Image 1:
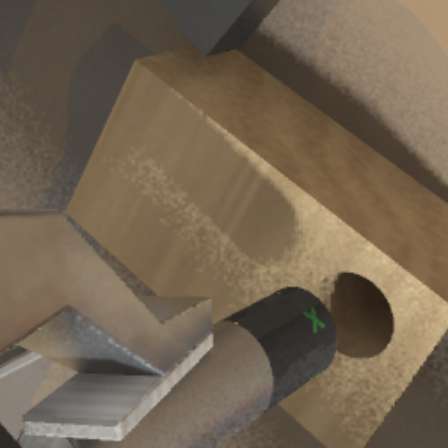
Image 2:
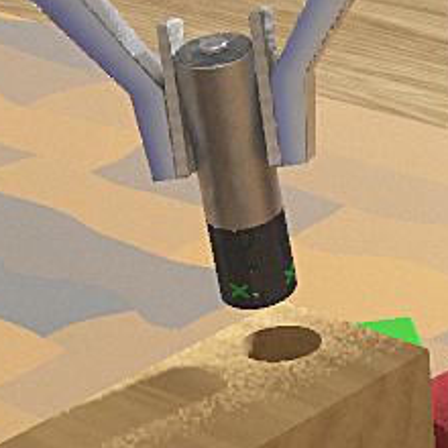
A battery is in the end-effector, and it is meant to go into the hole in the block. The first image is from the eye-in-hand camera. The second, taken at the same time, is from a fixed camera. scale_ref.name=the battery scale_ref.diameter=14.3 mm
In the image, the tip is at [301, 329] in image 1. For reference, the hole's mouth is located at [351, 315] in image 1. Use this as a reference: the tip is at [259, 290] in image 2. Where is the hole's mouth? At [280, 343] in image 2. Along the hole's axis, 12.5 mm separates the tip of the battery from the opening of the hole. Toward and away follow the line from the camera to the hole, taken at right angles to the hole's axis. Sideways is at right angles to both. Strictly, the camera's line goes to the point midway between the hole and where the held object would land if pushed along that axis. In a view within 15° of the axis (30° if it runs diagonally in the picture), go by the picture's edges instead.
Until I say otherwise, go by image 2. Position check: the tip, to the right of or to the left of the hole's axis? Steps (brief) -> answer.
Tip at [259, 290], hole at [280, 343]
Gap along the axis ≈ 12.5 mm
Pushed straight in, it lands at [264, 351]
Its miss has a component of 16.5 px to the left
Scale that way ≈ 5.35 px/mm
Offset = 16.5 / 5.35 = 3.1 mm
Final answer: left
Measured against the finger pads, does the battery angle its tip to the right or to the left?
left
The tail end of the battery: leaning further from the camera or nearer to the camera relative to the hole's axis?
nearer
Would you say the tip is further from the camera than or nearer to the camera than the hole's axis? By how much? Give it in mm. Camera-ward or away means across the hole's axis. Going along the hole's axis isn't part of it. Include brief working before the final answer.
Image 2: tip at [259, 290], hole at [280, 343]
Image 1: tip at [301, 329], hole at [351, 315]
Let g be the gap along the axis, d the offset away from image 2's camera, and s the offset to the right in image 2
s ≈ -3.1 mm
In image 2 it looks 10.1 mm out along the axis: 0.9 g + 0.43 d = 10.1
In image 1 it looks 7.5 mm out along the axis: 0.56 g - 0.69 d + 0.46 s = 7.5
Solving: g = 12.5 mm, d = -2.8 mm
Final answer: 2.8 mm nearer
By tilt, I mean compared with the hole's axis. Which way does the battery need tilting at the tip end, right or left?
Left
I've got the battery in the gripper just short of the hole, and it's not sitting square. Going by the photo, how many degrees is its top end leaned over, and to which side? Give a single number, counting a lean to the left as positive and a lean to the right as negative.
5°
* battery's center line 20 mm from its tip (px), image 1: [221, 377]
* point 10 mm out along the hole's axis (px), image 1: [327, 340]
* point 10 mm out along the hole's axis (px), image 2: [276, 295]
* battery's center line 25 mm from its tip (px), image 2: [237, 172]
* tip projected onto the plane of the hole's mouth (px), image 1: [333, 299]
